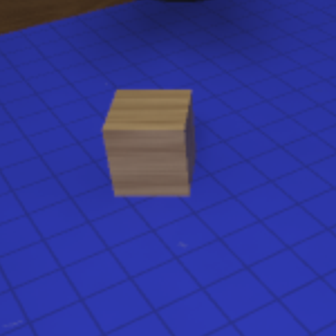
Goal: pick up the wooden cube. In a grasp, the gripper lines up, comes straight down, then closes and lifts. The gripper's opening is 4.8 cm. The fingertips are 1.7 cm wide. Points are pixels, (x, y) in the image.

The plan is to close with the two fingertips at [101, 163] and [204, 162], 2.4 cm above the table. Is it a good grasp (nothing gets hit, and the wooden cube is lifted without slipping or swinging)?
Yes.
